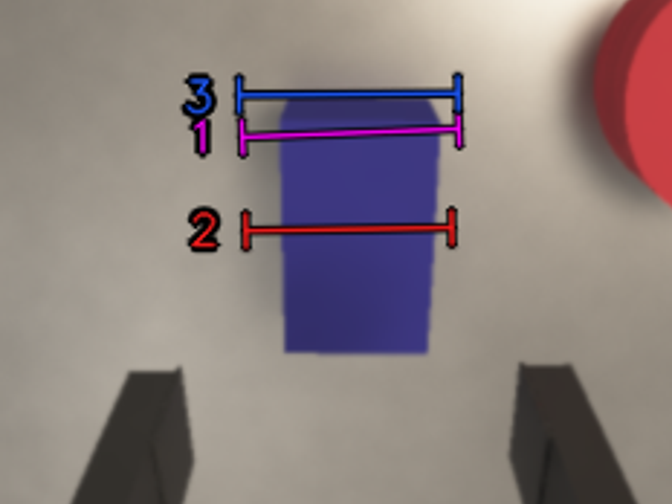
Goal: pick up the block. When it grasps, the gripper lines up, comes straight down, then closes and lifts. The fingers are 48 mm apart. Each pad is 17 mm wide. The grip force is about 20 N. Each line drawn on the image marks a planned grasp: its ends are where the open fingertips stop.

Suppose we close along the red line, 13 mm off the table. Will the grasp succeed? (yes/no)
yes
